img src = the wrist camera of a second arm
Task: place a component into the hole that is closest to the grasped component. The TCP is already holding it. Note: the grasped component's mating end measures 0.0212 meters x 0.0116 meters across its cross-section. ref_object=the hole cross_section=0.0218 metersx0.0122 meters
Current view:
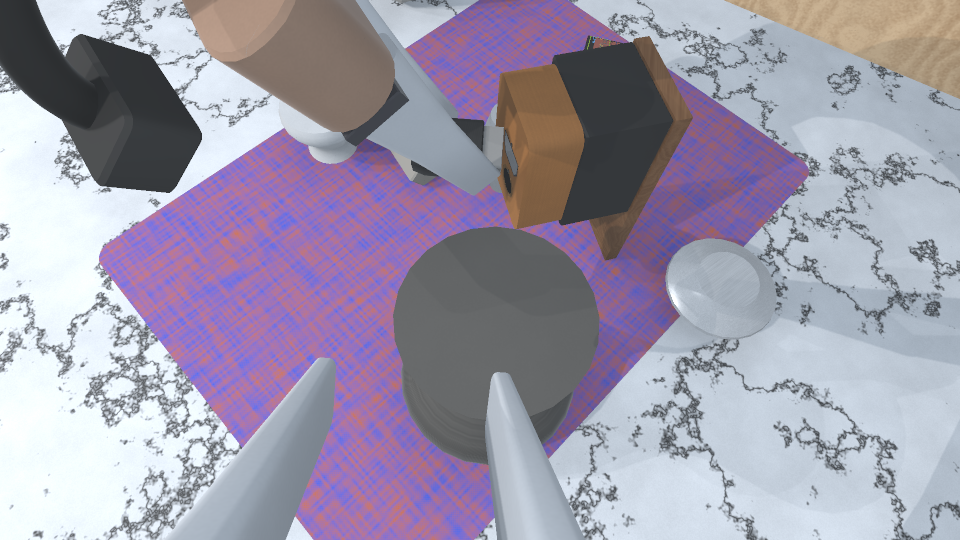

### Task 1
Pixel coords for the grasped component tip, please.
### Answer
(502, 151)

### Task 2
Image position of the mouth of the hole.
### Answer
(510, 155)

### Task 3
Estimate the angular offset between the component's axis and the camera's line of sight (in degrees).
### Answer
88

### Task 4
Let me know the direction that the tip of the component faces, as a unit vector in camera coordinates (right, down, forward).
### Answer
[1.00, 0.07, 0.01]

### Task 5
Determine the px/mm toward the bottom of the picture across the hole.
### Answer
2.0

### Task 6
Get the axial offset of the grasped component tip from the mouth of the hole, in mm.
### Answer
5

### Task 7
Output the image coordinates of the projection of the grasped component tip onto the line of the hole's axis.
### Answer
(501, 157)

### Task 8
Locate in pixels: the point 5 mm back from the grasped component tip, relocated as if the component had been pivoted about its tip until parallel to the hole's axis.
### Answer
(492, 153)

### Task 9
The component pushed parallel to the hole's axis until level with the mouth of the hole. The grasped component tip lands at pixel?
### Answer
(511, 150)

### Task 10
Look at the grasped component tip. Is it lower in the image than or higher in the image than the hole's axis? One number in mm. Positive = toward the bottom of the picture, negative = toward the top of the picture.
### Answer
-3

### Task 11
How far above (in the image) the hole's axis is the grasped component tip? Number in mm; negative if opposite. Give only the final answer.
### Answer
3

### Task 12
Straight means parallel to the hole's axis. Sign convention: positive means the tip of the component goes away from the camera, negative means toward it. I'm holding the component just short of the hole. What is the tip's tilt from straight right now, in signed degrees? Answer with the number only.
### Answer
-10

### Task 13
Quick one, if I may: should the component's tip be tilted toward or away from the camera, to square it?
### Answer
Away

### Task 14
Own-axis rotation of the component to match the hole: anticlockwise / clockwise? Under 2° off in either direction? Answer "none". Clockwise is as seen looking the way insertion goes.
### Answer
anticlockwise

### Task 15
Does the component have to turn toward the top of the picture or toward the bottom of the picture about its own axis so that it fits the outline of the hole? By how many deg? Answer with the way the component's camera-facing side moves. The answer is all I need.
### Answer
17° up

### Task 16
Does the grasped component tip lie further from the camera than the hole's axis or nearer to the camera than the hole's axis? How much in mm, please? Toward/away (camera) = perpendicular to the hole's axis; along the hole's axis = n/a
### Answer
Hard to tell from this view: probably between 10 mm nearer and 0 mm. A closer look or another angle would help.
